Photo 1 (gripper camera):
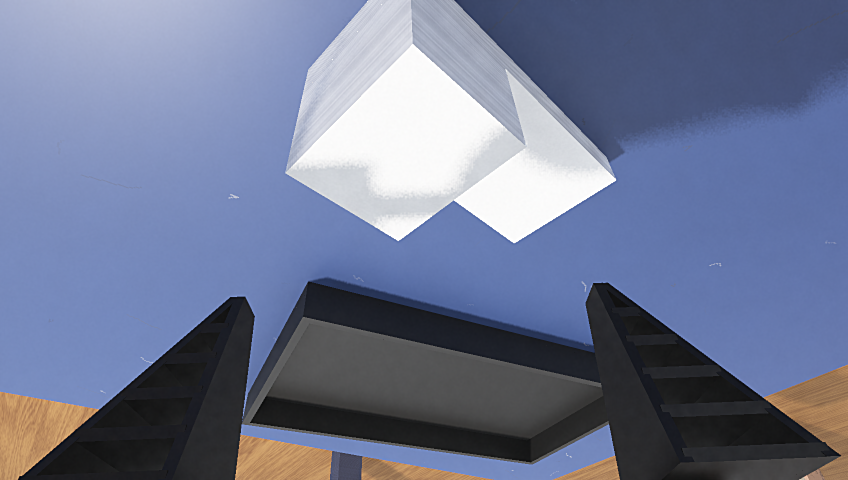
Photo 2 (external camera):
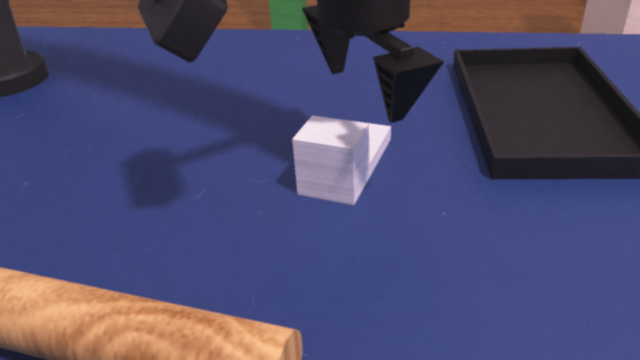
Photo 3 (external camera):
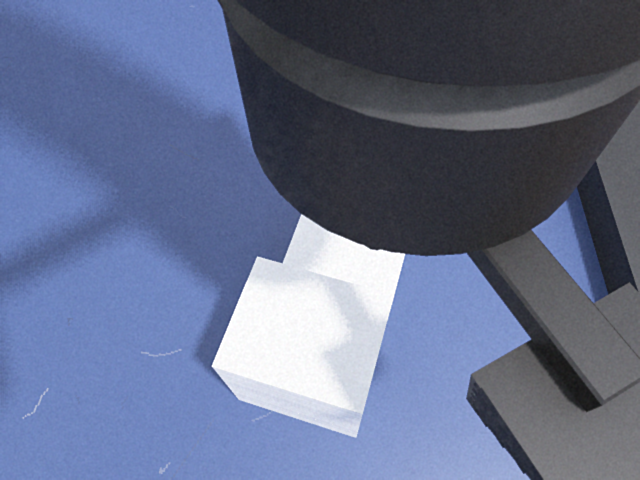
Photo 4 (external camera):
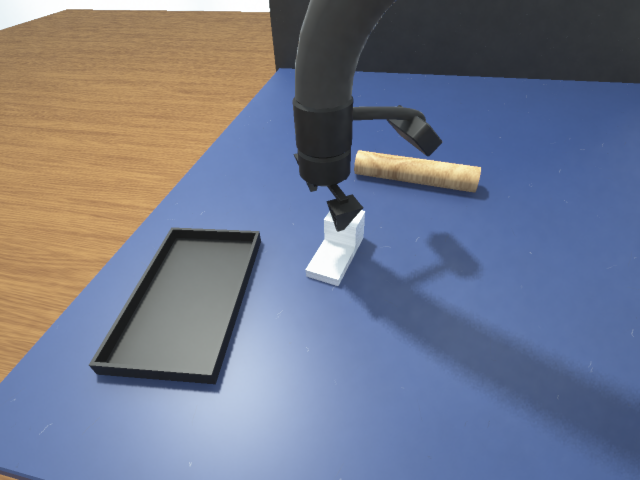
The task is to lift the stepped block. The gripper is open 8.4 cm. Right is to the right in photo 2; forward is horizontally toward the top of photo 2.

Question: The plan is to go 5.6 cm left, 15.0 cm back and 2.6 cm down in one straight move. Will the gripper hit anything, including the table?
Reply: No
